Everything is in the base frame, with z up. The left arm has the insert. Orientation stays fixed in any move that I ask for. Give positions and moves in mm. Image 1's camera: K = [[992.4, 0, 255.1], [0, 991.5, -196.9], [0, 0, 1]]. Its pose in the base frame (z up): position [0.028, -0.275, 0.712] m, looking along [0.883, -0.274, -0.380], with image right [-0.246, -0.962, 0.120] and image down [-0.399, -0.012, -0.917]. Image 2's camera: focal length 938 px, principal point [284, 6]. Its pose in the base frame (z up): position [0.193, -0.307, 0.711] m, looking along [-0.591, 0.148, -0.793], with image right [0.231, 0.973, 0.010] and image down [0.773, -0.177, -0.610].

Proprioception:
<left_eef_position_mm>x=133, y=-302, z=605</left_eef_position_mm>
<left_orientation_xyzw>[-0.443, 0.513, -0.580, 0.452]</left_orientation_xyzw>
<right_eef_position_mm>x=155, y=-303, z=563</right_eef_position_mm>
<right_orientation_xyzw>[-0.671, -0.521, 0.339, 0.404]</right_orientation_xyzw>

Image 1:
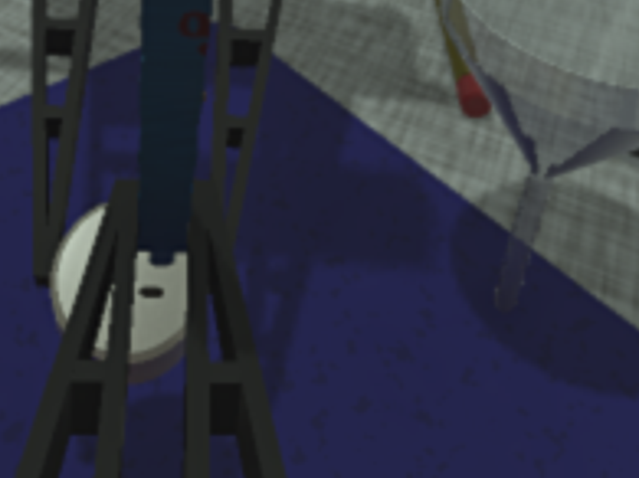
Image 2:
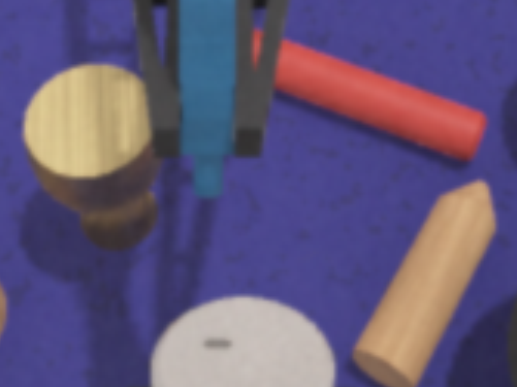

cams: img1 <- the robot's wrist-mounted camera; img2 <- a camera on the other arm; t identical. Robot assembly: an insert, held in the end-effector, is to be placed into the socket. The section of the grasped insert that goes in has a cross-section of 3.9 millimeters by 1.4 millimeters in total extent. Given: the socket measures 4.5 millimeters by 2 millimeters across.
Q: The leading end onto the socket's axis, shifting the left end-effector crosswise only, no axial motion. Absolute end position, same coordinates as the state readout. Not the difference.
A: x=136, y=-301, z=606
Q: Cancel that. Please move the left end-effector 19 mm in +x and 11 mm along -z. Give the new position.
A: x=152, y=-302, z=594
